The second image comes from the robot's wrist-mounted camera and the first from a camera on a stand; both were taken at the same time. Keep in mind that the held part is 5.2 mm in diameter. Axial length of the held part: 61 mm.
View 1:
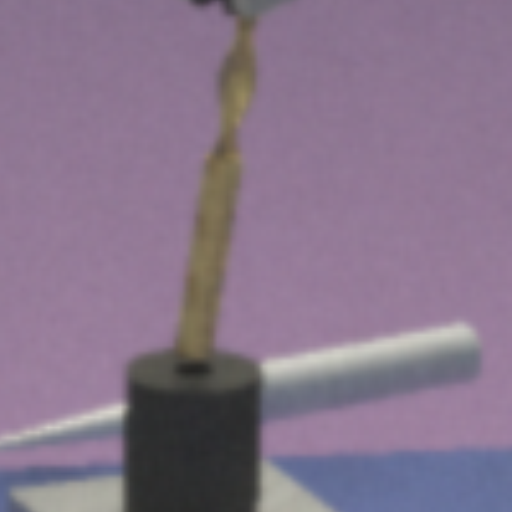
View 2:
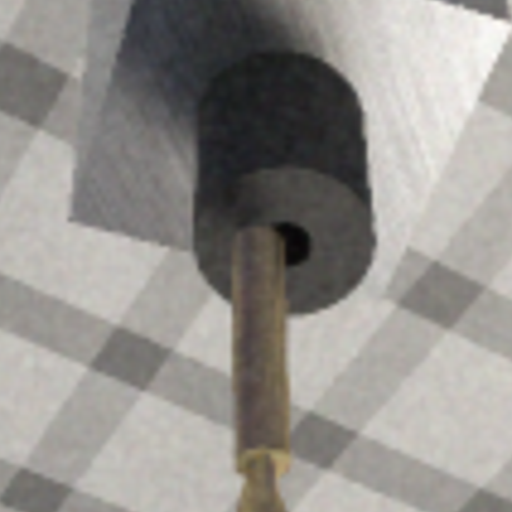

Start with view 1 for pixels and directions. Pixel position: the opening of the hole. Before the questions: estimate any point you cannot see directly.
(193, 369)
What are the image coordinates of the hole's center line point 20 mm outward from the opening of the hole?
(196, 226)
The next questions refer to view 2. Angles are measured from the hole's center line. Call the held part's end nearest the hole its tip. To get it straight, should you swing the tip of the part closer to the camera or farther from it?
farther
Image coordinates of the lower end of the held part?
(257, 240)
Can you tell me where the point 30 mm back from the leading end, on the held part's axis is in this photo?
(263, 493)
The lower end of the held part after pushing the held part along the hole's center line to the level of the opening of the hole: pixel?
(257, 222)
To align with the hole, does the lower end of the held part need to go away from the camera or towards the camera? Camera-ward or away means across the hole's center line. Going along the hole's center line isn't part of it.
Away
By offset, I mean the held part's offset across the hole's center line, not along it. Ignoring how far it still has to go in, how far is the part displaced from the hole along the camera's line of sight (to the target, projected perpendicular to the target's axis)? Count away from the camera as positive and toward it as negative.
-2.9 mm
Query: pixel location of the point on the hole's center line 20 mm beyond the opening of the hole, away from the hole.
(290, 376)
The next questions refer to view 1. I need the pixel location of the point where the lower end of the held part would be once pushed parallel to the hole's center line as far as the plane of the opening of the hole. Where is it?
(191, 379)
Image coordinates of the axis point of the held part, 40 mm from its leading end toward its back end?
(240, 60)
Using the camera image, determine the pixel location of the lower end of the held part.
(192, 357)
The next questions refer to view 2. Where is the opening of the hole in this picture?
(284, 245)
